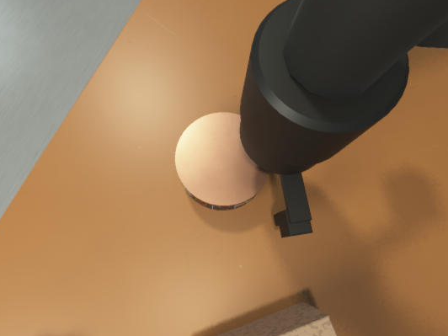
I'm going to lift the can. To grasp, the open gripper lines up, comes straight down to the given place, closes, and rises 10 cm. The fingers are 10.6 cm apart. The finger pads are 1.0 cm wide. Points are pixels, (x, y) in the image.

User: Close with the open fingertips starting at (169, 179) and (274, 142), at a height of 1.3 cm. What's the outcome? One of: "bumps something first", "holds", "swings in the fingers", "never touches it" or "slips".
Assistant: holds
